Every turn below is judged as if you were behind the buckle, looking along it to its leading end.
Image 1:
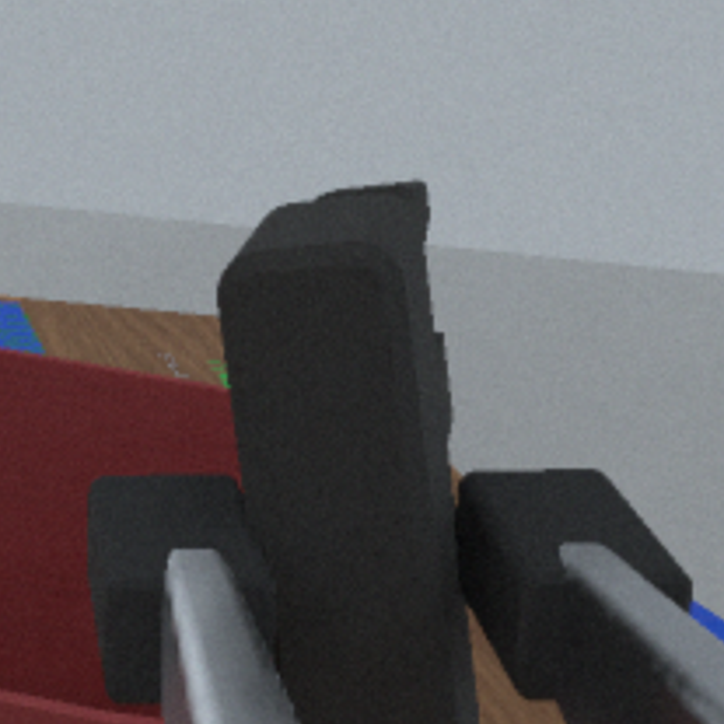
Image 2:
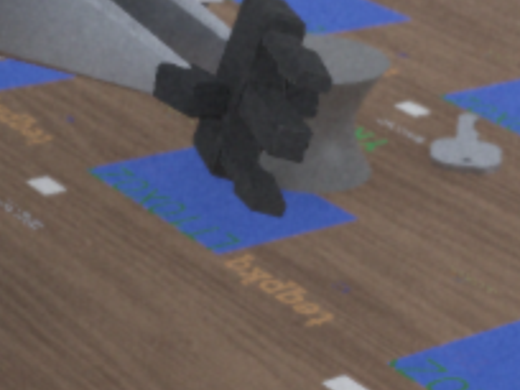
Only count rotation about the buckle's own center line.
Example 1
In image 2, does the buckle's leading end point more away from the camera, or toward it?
toward
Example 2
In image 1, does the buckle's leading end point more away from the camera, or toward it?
away
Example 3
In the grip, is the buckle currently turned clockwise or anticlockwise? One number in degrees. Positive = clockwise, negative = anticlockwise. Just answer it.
-8
